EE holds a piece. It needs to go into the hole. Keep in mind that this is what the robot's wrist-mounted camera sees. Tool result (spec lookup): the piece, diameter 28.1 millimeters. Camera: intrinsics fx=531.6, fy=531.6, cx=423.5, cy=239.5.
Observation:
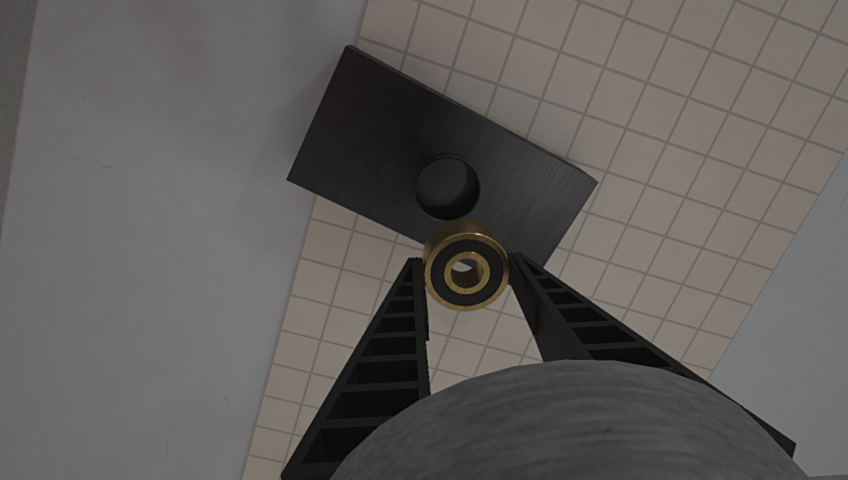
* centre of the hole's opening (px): [447, 190]
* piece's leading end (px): [462, 257]
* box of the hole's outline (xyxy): [415, 158, 479, 220]
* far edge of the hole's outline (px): [456, 219]
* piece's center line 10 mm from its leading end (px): [465, 269]
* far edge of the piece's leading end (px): [472, 291]
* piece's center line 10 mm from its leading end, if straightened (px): [465, 269]
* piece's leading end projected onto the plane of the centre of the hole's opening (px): [448, 206]
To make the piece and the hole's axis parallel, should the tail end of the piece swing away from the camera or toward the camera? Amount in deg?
0.0°
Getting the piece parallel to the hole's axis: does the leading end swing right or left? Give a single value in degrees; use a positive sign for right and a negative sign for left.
0.0
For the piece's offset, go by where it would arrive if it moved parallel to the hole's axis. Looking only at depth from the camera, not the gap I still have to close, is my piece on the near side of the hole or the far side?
It's on the far side.
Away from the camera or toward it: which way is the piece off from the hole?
away
